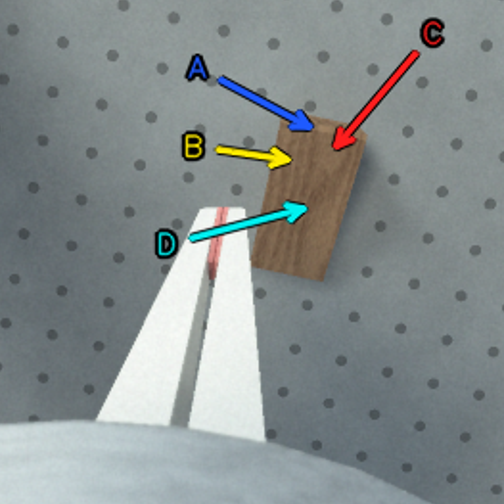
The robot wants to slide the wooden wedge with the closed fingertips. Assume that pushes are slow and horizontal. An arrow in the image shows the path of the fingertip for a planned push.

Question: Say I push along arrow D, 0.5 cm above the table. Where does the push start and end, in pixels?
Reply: From (191, 238) to (303, 208)

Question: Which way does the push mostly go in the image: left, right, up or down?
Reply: right

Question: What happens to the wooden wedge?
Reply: It slides, and turns counterclockwise by about 35° (seen from above).
